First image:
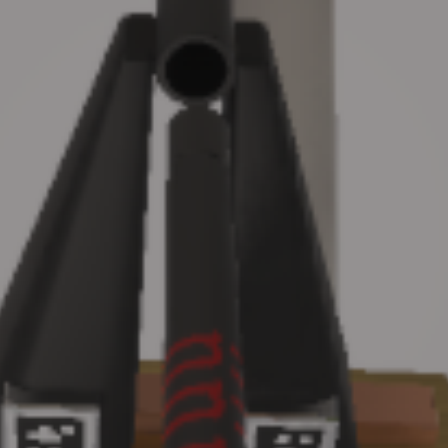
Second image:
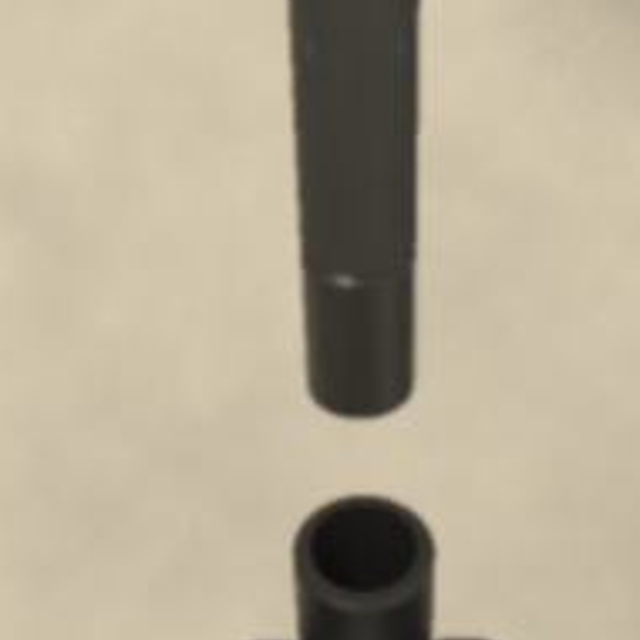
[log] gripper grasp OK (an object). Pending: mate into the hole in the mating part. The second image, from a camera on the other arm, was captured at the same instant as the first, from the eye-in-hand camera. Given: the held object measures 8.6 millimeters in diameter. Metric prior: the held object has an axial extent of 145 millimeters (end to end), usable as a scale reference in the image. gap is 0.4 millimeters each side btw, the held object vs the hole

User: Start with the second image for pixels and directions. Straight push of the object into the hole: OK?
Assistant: Yes. It's lined up and straight, so push it straight in.
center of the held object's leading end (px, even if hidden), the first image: (197, 128)
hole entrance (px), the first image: (196, 70)
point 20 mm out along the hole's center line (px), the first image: (197, 135)
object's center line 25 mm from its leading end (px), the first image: (199, 224)
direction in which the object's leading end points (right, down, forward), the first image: [-0.02, -0.54, 0.84]
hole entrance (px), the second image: (363, 546)
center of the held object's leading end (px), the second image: (360, 390)
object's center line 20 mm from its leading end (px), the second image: (356, 175)
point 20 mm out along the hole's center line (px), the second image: (360, 370)
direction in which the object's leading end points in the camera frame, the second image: [0.02, 0.87, 0.50]
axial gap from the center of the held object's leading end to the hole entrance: 18.0 mm
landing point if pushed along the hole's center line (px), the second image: (363, 546)
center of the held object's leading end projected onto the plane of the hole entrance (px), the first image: (196, 70)

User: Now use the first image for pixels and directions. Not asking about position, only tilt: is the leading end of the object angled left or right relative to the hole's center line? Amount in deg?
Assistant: 0°

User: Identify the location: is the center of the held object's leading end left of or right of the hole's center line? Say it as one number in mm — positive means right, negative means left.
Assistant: 0.0
